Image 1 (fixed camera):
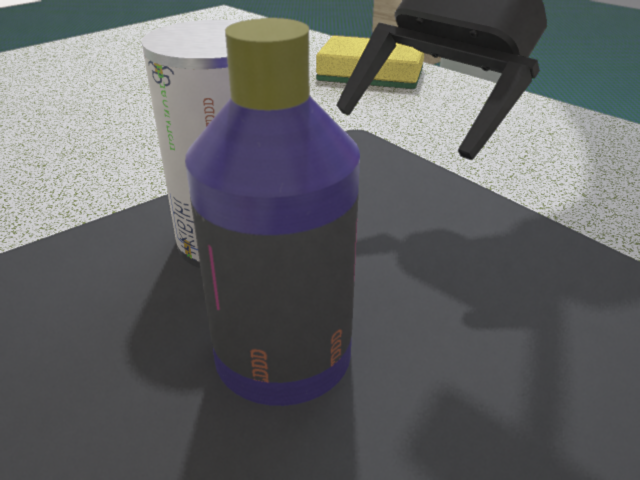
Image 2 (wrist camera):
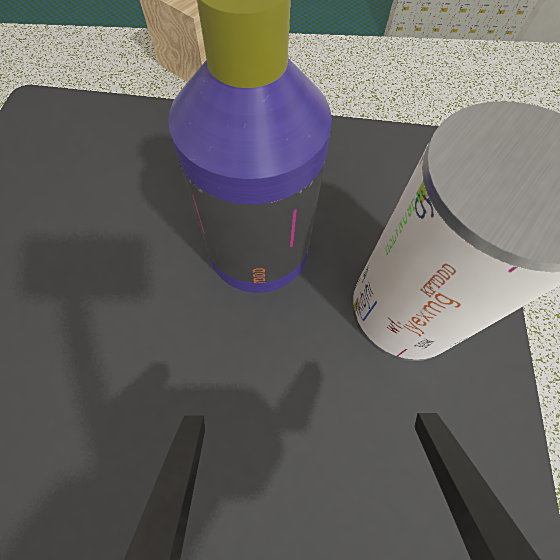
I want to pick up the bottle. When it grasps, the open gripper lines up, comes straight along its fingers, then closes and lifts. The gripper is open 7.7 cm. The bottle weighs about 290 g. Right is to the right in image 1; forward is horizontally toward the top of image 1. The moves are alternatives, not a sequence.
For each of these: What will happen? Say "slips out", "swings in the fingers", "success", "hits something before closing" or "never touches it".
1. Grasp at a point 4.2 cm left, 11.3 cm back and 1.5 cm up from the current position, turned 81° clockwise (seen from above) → slips out
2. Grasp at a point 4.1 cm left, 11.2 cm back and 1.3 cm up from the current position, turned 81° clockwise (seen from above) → slips out
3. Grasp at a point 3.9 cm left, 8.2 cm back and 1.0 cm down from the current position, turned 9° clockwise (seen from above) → slips out
